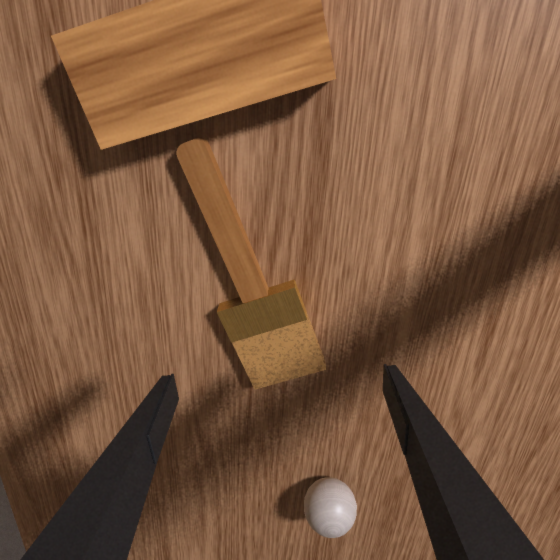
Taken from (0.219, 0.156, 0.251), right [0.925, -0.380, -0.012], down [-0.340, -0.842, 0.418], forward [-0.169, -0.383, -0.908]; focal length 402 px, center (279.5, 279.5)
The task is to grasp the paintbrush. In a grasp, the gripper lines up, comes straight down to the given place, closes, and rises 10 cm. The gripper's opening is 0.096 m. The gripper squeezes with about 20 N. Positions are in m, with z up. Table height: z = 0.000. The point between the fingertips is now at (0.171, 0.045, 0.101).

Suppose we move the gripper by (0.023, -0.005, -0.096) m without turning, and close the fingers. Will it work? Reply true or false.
false

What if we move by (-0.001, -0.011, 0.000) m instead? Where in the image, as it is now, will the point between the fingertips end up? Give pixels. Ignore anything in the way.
(286, 399)

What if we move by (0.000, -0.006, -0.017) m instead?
(284, 369)
